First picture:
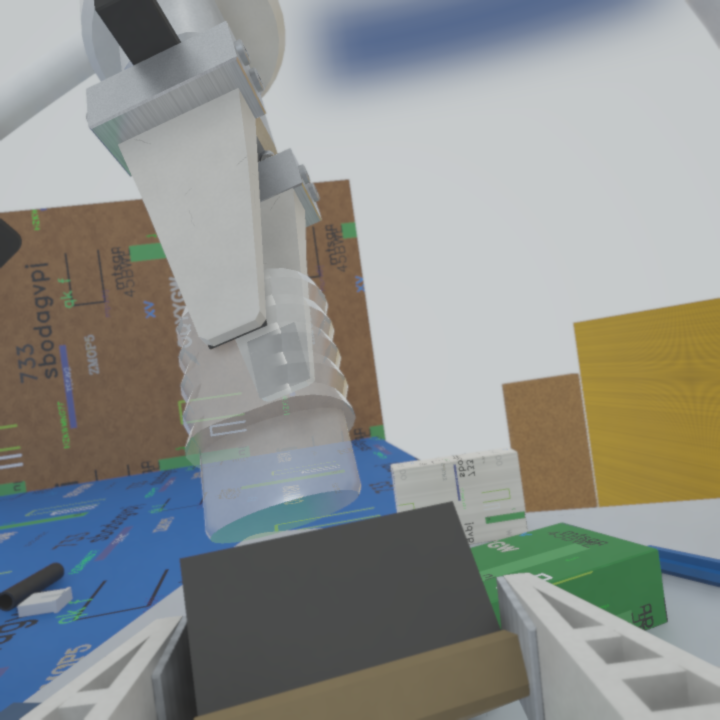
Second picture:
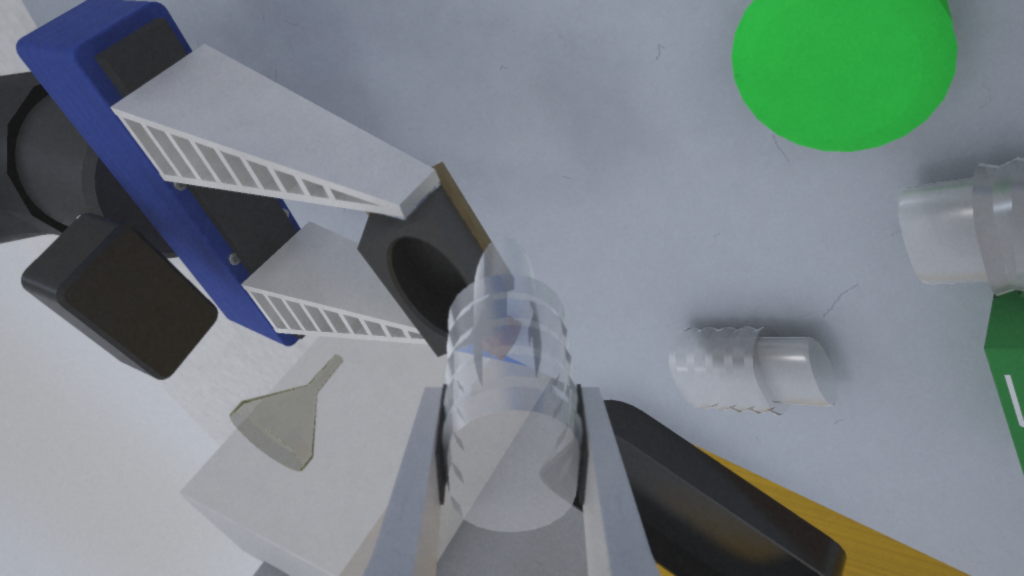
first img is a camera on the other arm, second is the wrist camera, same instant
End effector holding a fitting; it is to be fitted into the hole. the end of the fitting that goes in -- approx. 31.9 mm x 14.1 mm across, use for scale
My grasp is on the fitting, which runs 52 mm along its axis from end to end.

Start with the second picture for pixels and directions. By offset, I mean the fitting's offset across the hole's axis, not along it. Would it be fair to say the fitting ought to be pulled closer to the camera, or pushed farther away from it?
pushed

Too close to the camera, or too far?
Too close.

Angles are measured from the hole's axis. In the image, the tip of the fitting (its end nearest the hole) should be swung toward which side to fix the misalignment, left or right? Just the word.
right

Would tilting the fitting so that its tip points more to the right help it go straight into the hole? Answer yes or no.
yes

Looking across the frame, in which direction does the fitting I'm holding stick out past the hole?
To the right.

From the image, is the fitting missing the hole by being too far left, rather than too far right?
No

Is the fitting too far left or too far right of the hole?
right

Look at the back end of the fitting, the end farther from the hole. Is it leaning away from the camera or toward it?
Away

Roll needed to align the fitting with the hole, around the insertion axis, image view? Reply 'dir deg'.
ccw 27

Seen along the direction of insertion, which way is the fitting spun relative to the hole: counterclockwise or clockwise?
It's spun clockwise.

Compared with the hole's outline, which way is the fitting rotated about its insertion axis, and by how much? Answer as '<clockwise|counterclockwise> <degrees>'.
clockwise 27
